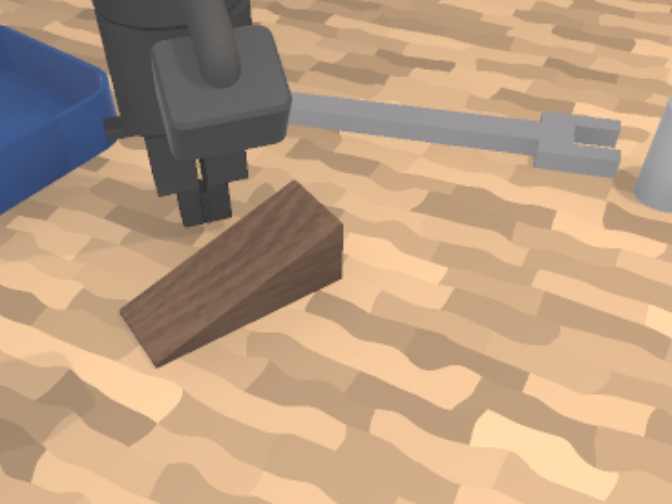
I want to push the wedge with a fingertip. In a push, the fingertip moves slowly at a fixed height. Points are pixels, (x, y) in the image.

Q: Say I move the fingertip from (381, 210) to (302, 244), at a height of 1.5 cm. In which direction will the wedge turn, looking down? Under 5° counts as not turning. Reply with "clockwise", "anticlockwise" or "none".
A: none
